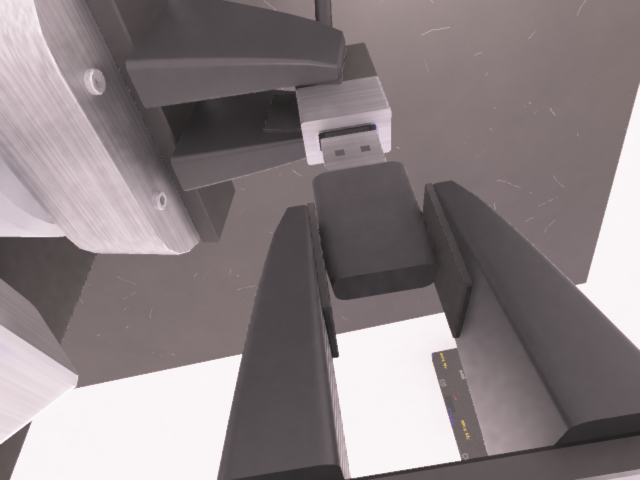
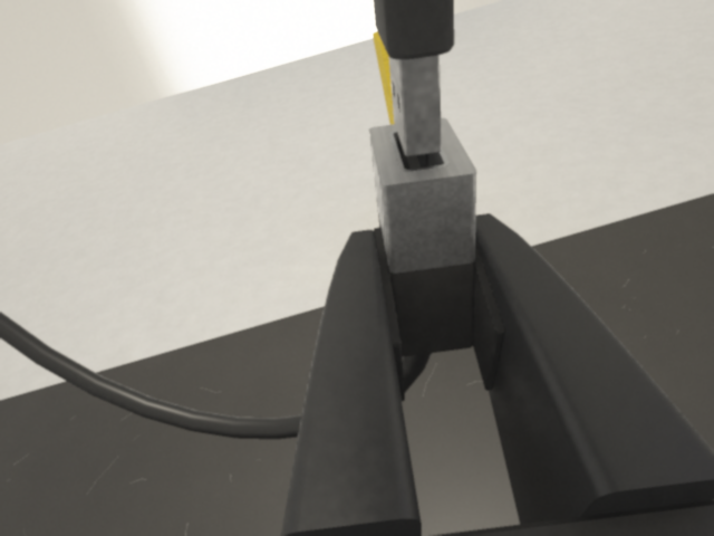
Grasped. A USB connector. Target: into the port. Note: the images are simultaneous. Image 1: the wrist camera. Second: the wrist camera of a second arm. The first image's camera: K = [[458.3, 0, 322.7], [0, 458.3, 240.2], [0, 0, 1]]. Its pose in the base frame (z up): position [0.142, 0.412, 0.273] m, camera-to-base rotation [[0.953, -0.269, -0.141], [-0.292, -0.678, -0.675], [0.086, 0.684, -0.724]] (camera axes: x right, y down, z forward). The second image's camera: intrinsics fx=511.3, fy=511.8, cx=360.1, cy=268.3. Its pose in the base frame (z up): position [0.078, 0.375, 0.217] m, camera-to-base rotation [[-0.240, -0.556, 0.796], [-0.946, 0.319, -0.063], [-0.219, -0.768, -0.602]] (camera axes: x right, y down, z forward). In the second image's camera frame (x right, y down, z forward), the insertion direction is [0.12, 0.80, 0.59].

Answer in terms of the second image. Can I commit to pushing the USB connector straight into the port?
Yes. It's lined up and straight, so push it straight in.
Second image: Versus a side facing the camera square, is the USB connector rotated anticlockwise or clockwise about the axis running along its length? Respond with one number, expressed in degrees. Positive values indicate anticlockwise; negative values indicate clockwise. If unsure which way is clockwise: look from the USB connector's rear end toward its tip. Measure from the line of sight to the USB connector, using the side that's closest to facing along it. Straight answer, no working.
7.6
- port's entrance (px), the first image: (347, 137)
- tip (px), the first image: (348, 142)
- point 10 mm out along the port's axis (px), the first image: (355, 167)
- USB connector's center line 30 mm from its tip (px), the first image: (376, 249)
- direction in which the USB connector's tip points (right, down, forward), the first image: [-0.12, -0.75, 0.65]
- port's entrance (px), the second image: (417, 147)
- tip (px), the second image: (416, 136)
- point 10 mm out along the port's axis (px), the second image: (412, 70)
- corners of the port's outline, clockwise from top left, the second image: (392, 132), (427, 128), (445, 165), (404, 170)
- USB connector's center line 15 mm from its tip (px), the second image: (409, 11)
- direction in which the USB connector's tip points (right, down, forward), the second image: [0.12, 0.80, 0.59]
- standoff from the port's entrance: 1.5 mm
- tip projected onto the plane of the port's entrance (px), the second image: (417, 147)
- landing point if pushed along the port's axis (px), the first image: (347, 137)
